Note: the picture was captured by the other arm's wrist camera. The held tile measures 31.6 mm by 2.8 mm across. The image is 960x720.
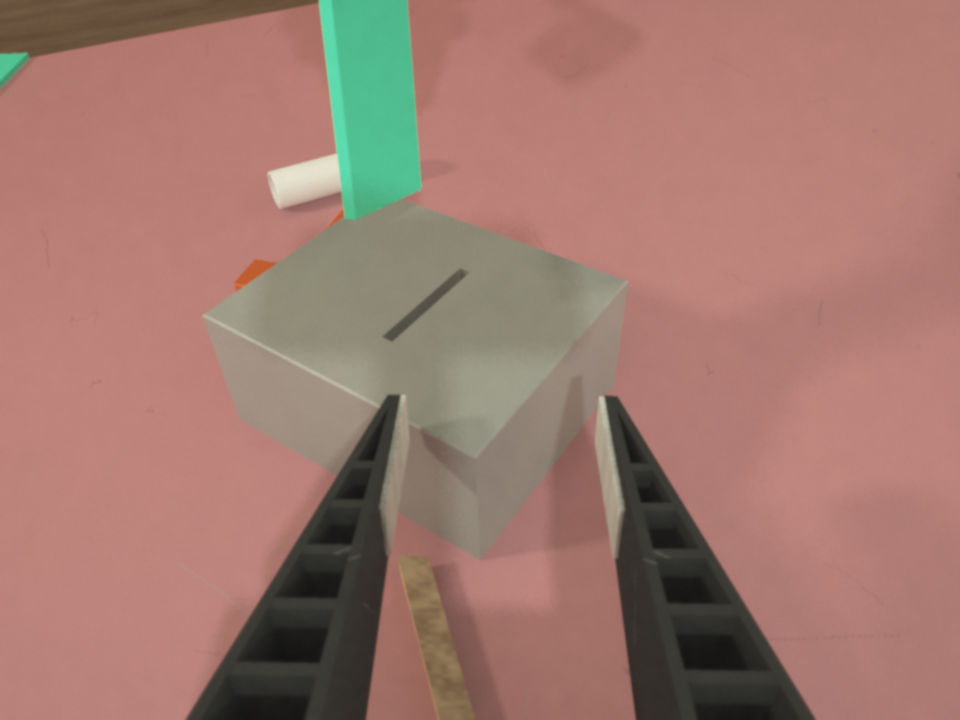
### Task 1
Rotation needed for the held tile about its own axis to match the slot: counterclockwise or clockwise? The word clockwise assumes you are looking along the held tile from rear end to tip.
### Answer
Clockwise

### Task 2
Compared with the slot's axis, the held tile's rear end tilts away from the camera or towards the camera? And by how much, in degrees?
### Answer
Away, 19 degrees

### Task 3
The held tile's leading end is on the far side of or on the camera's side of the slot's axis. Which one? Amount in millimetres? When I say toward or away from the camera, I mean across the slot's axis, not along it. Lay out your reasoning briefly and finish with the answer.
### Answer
Tip at (386, 203), slot at (427, 302)
Gap along the axis ≈ 25.3 mm
Pushed straight in, it lands at (396, 290)
Its miss has a component of 15.9 px away from the camera
Scale that way ≈ 2.49 px/mm
Offset = 15.9 / 2.49 = 6.4 mm
Answer: Far side, 6.4 mm
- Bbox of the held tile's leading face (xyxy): [344, 189, 421, 220]
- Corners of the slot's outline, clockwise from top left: (381, 336), (460, 268), (470, 272), (392, 341)
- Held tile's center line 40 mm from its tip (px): (367, 12)
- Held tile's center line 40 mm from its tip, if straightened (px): (363, 25)
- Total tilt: 19 degrees
